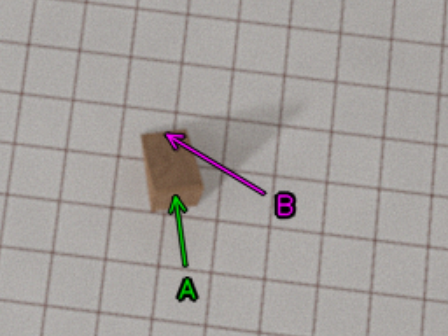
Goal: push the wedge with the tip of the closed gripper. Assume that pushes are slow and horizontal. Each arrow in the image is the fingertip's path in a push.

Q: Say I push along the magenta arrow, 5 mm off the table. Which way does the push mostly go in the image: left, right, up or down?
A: left

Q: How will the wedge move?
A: It slides, and turns counterclockwise by about 40° (seen from above).
